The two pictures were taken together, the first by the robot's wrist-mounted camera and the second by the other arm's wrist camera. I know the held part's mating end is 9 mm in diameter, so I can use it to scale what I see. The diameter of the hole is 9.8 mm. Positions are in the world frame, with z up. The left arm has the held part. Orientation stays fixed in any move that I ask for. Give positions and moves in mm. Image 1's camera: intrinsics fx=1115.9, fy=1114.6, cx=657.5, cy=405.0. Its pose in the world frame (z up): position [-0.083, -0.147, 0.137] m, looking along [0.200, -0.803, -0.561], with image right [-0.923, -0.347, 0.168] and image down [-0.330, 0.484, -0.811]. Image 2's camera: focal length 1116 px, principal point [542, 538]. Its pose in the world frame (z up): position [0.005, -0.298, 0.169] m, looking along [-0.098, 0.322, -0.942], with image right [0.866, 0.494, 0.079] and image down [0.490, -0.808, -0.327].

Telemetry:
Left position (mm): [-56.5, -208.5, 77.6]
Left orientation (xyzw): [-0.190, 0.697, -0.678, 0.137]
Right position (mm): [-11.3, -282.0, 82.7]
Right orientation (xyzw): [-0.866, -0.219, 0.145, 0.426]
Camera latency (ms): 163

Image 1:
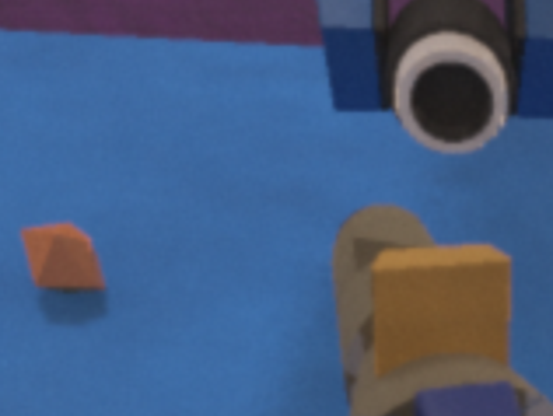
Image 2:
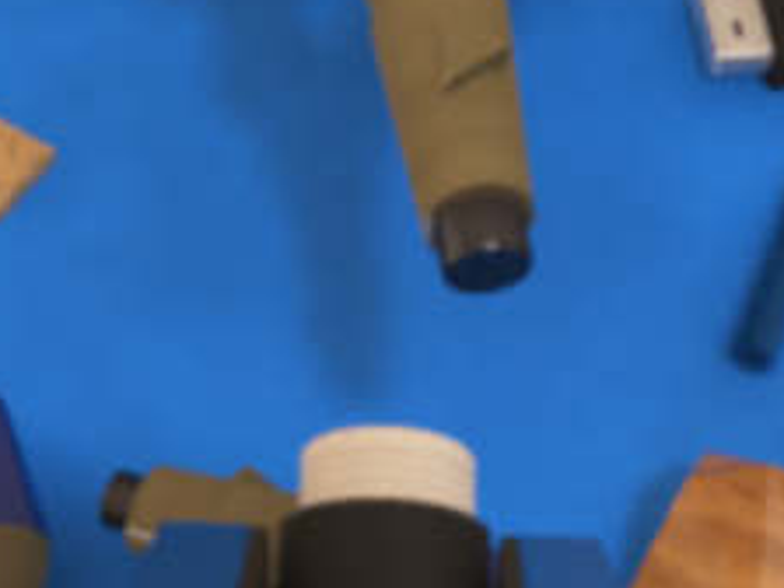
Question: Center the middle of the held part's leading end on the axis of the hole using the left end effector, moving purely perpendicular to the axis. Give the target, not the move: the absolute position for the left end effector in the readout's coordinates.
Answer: [-63.3, -212.9, 86.8]
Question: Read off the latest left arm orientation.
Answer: [-0.190, 0.697, -0.678, 0.137]
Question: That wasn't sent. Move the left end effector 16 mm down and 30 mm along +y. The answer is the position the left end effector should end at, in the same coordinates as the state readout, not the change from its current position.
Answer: [-56.5, -178.5, 61.6]
